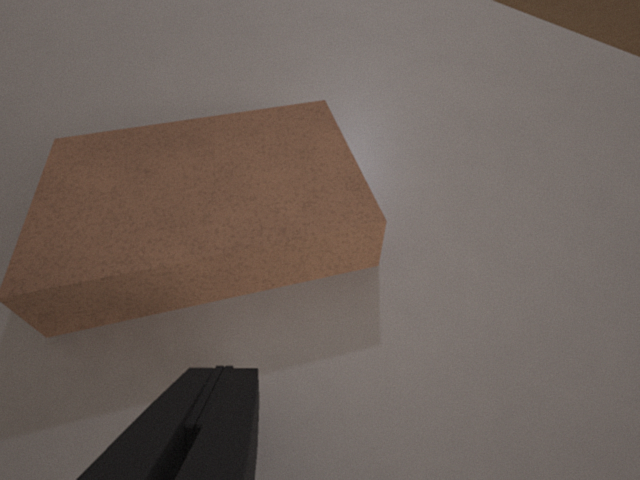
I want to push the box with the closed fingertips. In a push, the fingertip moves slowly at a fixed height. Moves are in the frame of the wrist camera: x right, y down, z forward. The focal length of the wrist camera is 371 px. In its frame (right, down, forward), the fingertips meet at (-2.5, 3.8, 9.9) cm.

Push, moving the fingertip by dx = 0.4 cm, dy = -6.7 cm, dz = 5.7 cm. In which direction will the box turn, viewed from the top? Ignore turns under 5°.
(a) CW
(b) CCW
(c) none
b

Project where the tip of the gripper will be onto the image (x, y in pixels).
(270, 170)

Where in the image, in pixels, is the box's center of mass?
(208, 199)
